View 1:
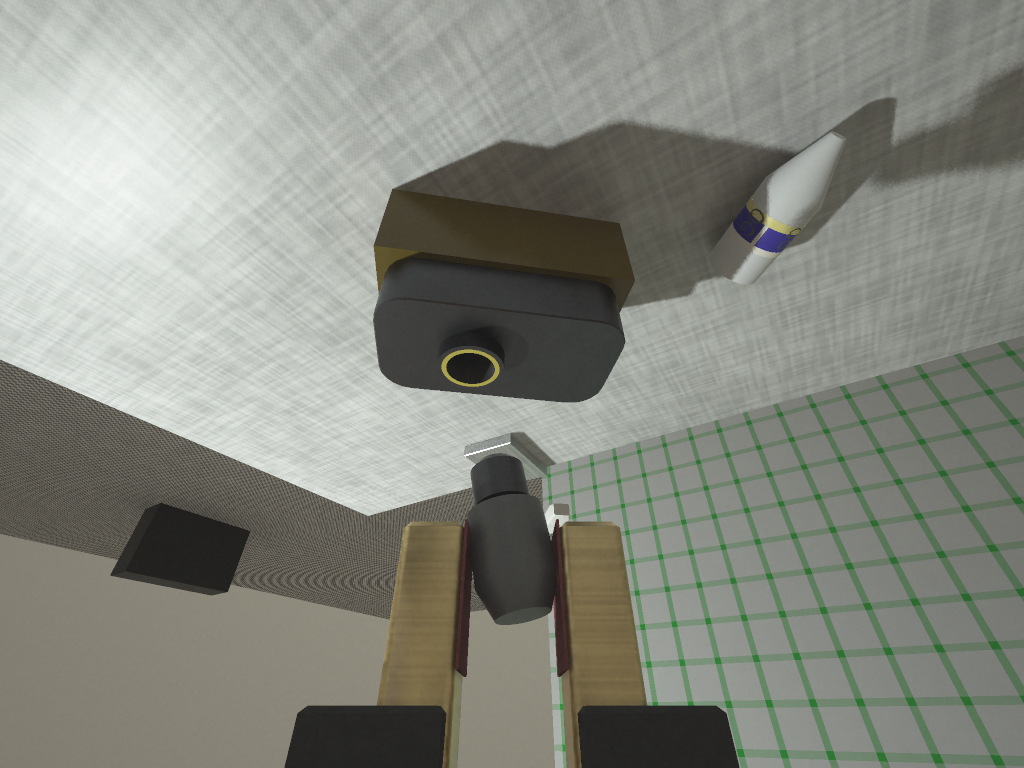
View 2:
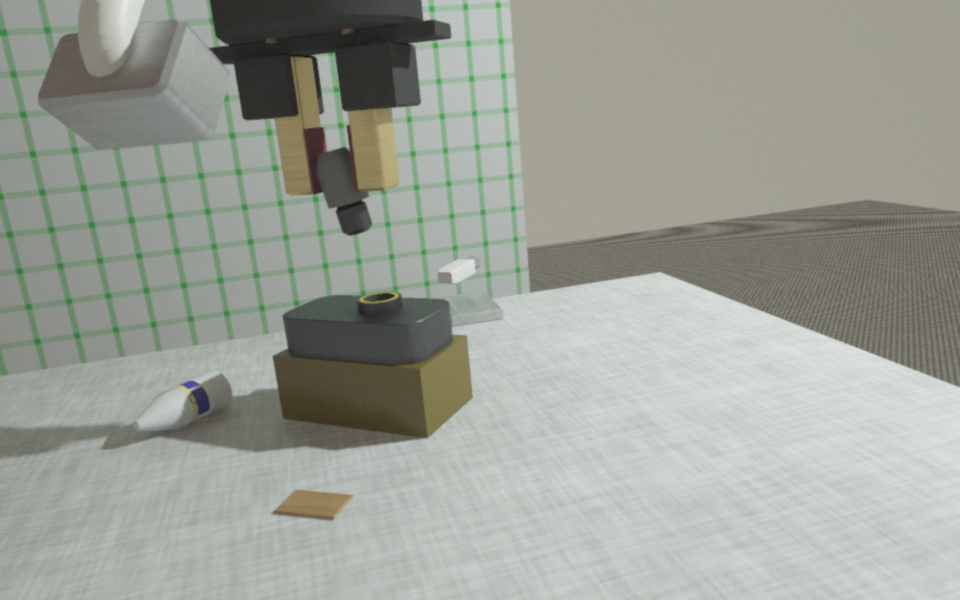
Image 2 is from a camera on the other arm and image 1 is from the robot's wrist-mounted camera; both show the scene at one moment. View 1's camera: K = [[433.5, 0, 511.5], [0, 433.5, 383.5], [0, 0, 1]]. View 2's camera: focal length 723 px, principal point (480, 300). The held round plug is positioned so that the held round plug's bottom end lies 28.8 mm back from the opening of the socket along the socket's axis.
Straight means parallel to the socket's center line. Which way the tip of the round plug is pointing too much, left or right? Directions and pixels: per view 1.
It points too much to the left.
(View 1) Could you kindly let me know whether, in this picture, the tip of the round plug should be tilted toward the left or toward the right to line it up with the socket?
The tip should be tilted toward the right.
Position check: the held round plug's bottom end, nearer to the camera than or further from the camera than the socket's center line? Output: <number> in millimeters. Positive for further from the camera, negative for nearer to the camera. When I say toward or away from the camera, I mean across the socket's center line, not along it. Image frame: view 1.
4.0
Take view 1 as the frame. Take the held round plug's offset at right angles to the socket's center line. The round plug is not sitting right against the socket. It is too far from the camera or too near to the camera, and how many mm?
Too far from the camera, by 4.0 mm.
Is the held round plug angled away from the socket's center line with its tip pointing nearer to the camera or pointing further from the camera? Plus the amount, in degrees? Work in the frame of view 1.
Further, 4 deg
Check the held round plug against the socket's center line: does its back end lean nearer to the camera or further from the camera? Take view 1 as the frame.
Nearer
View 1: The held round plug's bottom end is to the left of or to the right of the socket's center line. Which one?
Right
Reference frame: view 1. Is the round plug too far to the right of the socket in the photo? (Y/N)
Y
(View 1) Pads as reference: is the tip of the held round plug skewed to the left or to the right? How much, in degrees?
Left, 11 deg
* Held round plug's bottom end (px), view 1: (495, 463)
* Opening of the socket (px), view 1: (470, 368)
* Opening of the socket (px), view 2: (379, 297)
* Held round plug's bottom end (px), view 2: (359, 232)
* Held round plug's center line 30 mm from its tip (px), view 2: (337, 166)
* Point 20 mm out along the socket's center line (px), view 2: (373, 253)
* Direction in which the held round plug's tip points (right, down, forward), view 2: [0.27, 0.93, 0.25]
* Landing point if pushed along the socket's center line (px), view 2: (367, 294)
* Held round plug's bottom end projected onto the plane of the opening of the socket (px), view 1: (497, 378)
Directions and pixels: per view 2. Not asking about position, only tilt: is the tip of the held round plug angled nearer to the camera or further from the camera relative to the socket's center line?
Nearer
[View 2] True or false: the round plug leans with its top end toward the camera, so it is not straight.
False
